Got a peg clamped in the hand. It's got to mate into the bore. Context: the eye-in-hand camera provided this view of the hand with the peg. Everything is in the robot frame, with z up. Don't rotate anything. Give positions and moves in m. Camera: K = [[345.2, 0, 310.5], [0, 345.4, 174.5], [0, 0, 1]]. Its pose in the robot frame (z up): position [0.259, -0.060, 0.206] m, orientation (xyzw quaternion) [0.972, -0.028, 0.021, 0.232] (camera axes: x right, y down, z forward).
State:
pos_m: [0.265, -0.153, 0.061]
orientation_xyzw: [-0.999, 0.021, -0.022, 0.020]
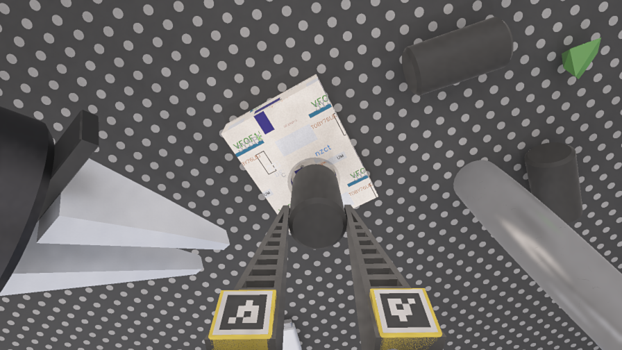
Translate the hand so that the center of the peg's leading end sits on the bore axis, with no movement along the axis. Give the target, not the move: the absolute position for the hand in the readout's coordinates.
[0.265, -0.155, 0.061]

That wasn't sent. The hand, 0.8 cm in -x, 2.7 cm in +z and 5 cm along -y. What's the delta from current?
[-0.008, -0.050, 0.027]
